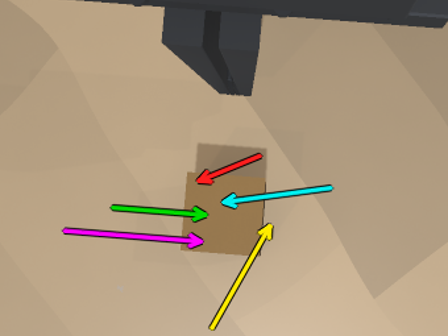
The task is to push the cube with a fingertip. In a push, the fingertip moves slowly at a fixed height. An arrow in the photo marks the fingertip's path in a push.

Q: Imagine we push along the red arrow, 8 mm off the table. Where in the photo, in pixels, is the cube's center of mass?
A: [226, 216]

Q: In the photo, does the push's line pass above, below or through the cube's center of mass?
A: Above it

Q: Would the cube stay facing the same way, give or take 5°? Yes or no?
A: No
